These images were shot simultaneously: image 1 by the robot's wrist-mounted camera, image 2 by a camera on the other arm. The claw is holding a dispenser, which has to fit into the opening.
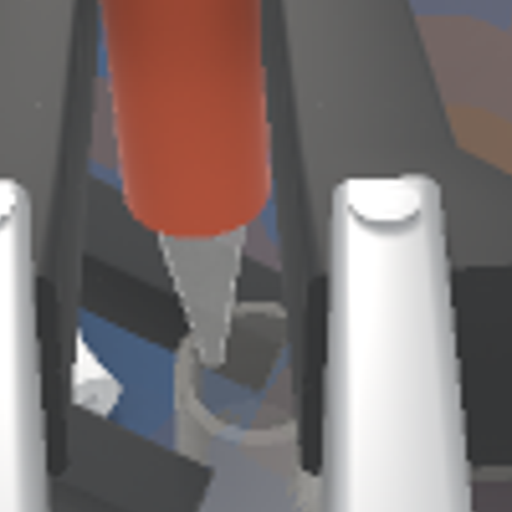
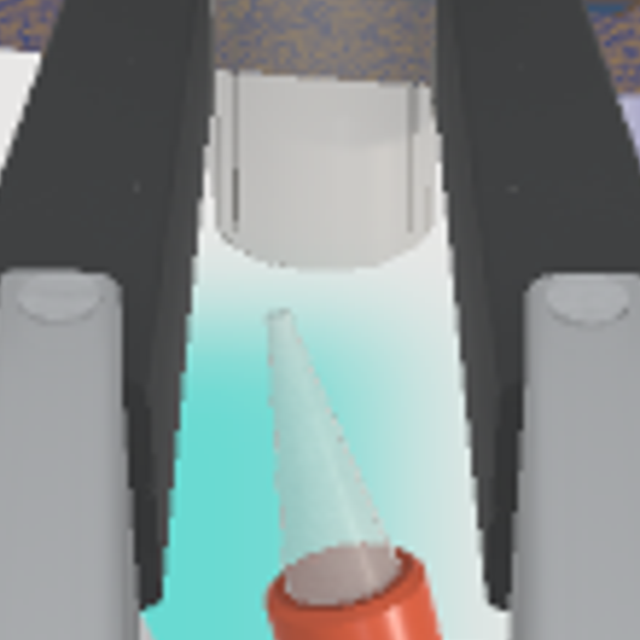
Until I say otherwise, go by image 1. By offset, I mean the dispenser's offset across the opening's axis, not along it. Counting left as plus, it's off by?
5.1 mm
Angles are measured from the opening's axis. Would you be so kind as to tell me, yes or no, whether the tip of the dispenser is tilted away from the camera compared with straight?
No
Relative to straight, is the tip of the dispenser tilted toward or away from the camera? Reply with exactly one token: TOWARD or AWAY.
TOWARD
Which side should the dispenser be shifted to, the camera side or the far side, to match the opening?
The far side, 2.2 mm.
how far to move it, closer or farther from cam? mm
farther, 2.2 mm
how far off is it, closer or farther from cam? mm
closer, 2.2 mm
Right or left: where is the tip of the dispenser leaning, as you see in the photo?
right
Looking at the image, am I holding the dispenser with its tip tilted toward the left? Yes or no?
No
